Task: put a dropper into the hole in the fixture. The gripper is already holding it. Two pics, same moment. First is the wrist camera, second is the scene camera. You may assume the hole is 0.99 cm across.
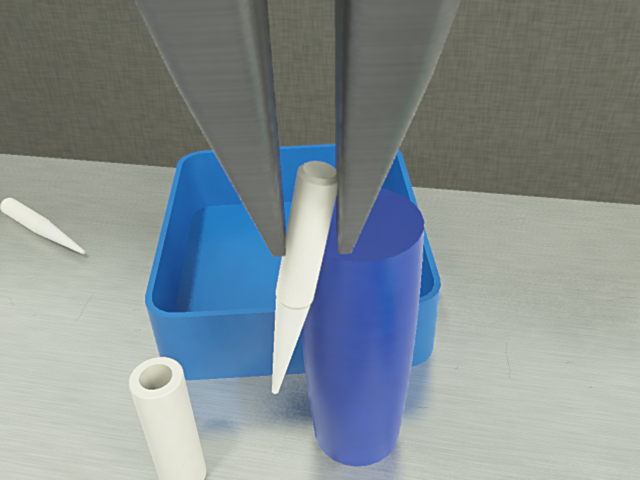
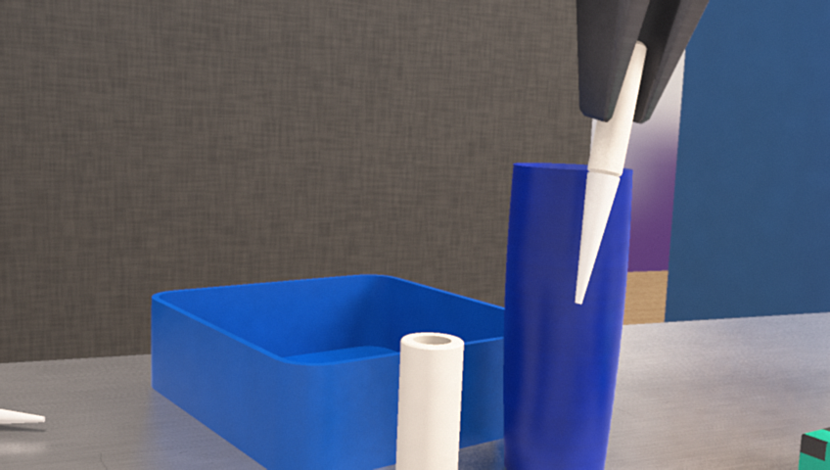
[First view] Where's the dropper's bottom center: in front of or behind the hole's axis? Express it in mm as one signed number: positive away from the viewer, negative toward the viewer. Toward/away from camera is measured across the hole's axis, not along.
-23.1

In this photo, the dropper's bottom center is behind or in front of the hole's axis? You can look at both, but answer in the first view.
in front
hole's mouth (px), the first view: (155, 376)
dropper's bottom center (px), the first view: (275, 391)
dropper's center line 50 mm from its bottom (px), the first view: (304, 243)
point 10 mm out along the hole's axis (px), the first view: (149, 353)
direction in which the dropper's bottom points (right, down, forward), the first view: [-0.17, 0.79, 0.59]
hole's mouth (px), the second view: (432, 340)
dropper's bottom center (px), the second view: (578, 303)
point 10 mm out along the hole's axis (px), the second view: (434, 300)
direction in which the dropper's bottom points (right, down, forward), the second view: [-0.20, 0.98, 0.00]
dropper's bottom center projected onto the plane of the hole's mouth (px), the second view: (576, 337)
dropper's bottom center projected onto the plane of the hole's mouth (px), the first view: (277, 412)

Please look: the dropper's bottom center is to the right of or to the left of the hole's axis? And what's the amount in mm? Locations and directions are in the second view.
right, 36.5 mm
